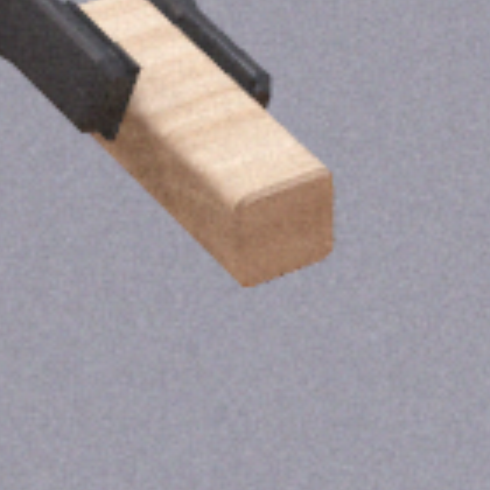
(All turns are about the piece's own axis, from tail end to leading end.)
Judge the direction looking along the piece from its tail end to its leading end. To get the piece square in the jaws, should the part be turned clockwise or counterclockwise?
counterclockwise
